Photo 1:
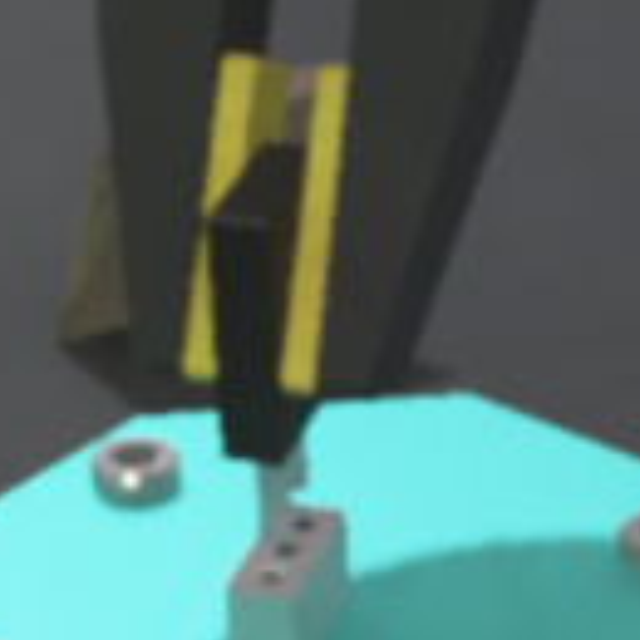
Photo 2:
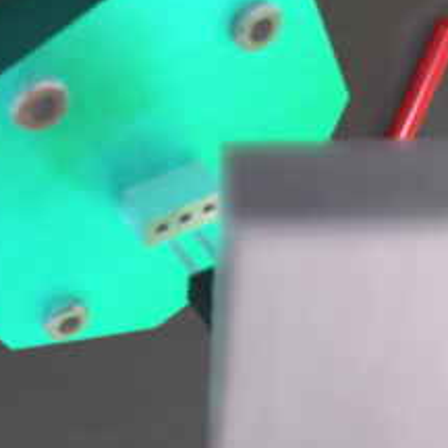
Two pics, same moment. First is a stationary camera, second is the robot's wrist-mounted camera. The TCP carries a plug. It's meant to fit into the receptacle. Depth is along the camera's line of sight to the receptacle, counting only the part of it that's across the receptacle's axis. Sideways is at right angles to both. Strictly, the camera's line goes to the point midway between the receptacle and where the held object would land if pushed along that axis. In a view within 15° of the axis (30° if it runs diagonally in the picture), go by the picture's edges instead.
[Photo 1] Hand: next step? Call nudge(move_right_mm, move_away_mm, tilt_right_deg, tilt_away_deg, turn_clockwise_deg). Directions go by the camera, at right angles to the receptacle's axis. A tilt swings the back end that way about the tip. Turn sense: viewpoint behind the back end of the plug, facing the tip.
nudge(0.0, 0.0, 0, 0, 0)
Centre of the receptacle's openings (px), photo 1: (285, 548)
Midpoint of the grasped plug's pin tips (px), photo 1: (284, 514)
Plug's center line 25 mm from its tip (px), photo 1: (265, 189)
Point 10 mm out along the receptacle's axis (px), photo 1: (278, 422)
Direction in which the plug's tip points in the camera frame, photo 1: [0.05, 0.91, 0.42]
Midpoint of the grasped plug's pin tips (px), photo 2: (196, 232)
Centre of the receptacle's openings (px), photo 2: (186, 219)
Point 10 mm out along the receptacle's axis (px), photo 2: (227, 270)
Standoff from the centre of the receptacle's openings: 2.7 mm
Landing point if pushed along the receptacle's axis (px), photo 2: (185, 219)
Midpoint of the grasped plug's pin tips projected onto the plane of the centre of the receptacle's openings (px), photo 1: (286, 548)
